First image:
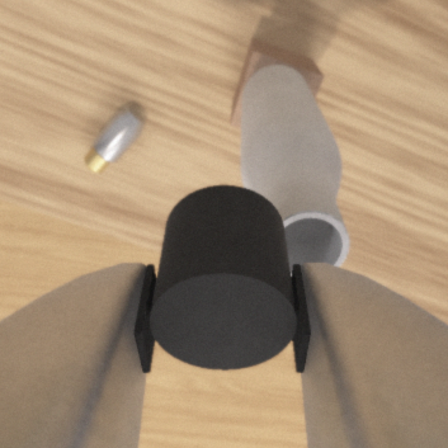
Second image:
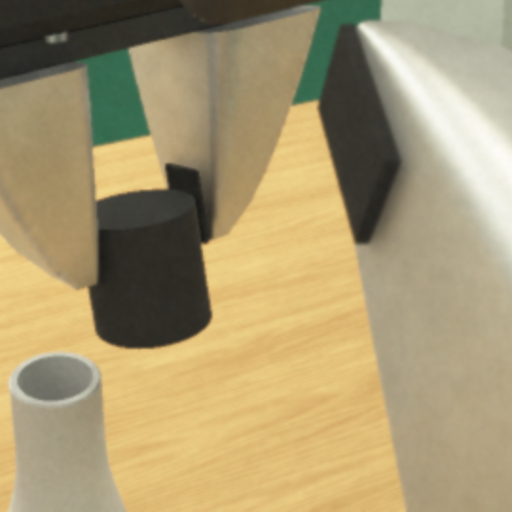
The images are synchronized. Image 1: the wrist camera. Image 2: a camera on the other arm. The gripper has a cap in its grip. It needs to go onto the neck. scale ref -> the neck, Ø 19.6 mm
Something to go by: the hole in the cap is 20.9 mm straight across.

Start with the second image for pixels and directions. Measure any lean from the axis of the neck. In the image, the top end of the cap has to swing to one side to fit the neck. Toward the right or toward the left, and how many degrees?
Toward the right, 6°

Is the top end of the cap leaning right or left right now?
Left

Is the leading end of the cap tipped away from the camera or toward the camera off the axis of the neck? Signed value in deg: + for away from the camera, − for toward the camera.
-7

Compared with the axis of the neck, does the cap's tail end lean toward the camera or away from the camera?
Away

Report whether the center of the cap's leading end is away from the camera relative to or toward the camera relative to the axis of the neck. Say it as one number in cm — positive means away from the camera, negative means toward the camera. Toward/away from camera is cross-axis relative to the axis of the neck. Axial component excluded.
+0.1
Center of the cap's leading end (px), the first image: (224, 235)
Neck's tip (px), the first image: (308, 248)
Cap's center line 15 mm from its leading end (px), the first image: (224, 286)
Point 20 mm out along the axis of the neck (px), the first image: (319, 298)
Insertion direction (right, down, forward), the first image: [0.02, -0.57, 0.82]
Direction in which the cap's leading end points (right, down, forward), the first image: [0.00, -0.69, 0.72]
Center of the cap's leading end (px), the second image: (153, 322)
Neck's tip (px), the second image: (54, 377)
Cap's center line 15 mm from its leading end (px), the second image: (142, 254)
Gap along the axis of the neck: 1.1 cm
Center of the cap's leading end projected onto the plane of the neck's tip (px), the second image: (155, 367)
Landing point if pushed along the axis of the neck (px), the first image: (226, 211)
